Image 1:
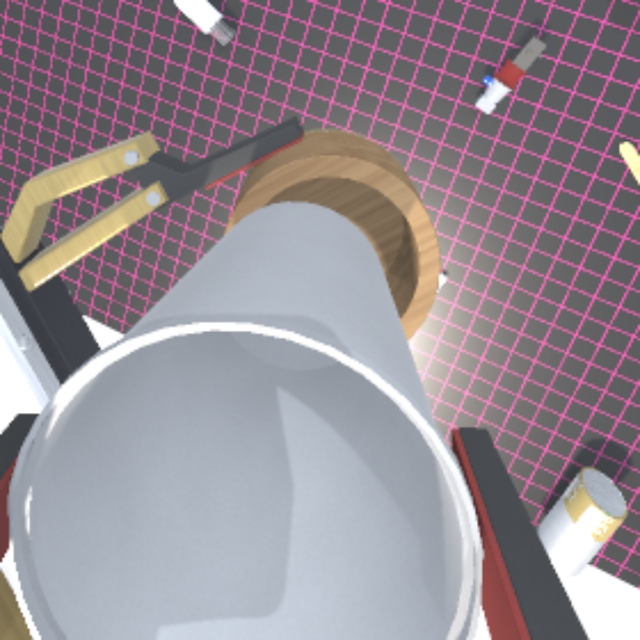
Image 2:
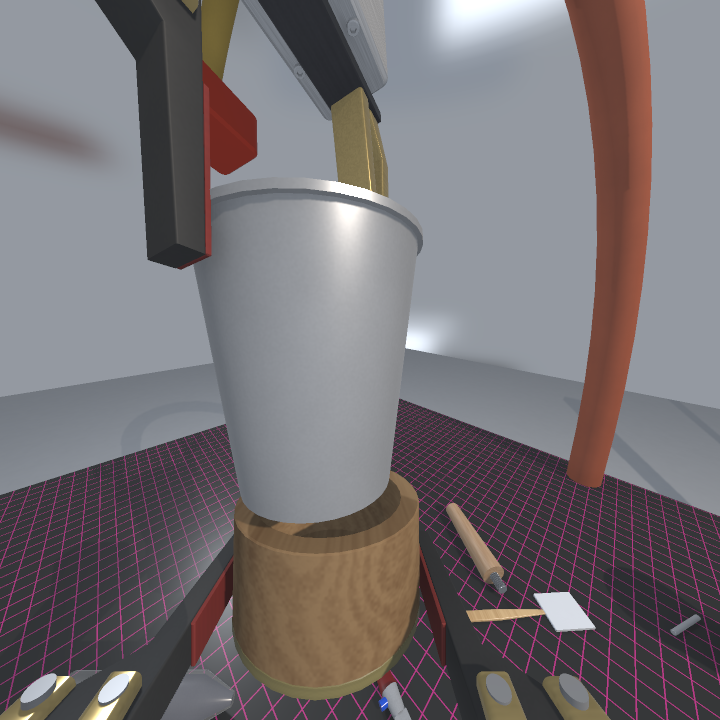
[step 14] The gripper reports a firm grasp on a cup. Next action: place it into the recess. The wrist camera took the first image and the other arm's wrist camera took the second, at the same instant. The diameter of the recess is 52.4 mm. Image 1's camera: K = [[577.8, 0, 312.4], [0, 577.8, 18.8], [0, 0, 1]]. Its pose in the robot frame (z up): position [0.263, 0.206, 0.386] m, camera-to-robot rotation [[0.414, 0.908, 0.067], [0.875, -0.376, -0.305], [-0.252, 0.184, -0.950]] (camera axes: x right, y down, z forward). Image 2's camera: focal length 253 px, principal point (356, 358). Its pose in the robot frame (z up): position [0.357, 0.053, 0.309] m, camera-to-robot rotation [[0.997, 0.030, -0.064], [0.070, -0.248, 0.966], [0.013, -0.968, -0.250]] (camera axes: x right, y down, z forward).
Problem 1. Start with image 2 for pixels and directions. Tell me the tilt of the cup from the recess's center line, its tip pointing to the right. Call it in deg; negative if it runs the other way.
+2
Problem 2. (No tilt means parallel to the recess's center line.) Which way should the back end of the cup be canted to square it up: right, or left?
It should be canted right.
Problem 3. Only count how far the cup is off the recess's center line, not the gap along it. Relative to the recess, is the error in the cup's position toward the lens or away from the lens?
Toward the lens
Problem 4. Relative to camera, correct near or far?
Far
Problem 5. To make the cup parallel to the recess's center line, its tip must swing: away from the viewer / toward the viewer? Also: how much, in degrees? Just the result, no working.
Toward, 5°
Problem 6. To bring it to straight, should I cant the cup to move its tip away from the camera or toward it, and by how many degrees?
Tip toward the camera, 5°
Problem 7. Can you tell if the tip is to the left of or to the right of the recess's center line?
Left
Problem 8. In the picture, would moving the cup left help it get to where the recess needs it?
No
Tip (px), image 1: (297, 287)
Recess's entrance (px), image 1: (330, 265)
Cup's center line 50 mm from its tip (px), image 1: (265, 425)
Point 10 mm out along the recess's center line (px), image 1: (331, 282)
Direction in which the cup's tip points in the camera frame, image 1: [0.09, -0.06, 0.99]
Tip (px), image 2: (318, 474)
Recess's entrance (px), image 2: (330, 491)
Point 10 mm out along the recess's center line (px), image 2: (330, 464)
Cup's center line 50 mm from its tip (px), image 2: (313, 327)
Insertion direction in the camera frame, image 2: [0.00, 1.00, -0.04]
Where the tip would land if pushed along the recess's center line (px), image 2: (317, 504)
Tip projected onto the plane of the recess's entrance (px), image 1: (298, 269)
